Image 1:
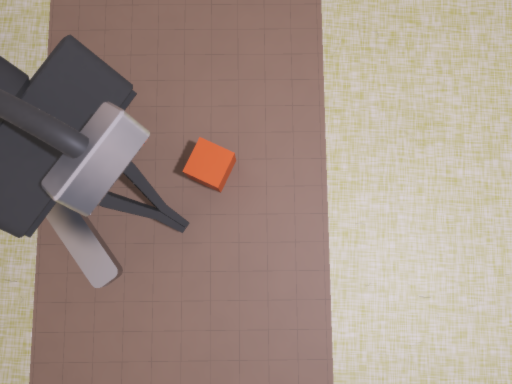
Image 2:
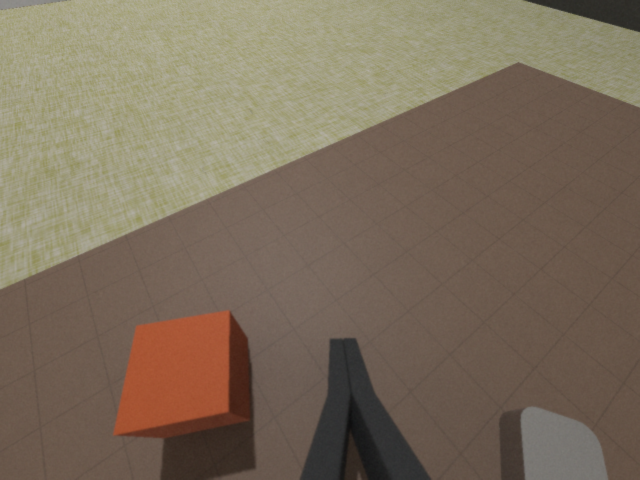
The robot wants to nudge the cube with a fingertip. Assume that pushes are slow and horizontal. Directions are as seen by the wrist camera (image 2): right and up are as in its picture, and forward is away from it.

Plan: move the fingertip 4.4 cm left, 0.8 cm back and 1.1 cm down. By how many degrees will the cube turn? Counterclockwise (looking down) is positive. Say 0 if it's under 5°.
-25

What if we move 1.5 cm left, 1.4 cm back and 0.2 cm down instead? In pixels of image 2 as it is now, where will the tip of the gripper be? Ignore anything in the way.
[302, 377]

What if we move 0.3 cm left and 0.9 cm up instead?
[335, 334]
